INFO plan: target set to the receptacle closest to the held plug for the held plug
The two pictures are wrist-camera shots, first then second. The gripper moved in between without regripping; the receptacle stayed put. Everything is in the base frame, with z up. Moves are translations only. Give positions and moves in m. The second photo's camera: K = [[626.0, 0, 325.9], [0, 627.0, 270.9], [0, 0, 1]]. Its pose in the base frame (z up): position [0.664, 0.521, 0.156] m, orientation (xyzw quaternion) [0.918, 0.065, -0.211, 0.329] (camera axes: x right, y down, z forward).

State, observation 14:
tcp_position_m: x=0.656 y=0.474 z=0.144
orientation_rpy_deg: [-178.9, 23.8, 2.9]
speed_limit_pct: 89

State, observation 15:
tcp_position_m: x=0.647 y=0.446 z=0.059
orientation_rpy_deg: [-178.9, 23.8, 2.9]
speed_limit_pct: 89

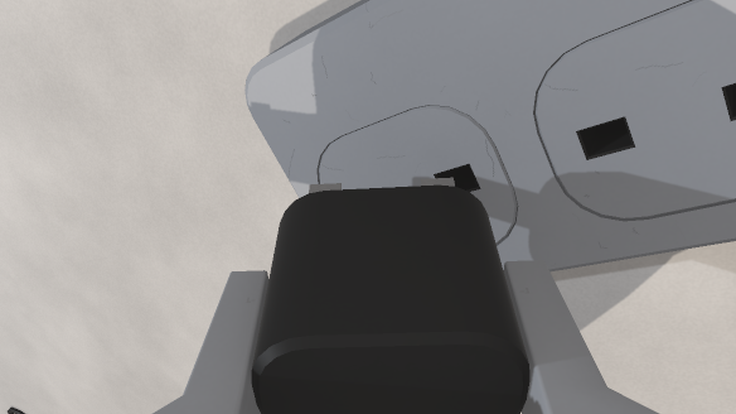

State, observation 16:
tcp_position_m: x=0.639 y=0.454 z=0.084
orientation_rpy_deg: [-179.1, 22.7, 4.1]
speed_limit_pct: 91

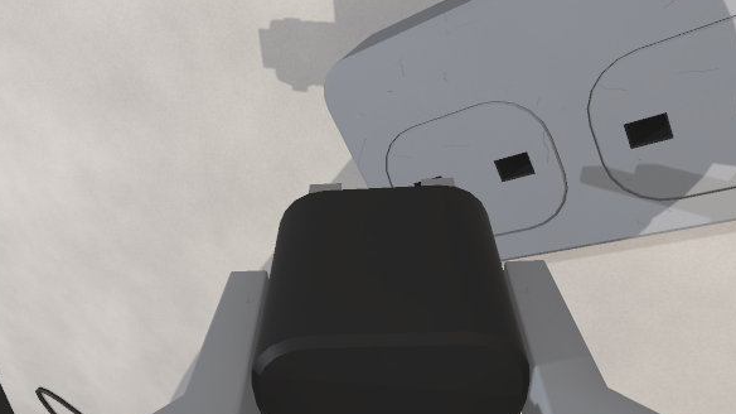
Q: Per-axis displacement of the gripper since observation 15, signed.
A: x=-0.008 y=0.008 z=0.025
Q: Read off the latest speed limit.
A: 91%
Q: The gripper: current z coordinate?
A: 0.084
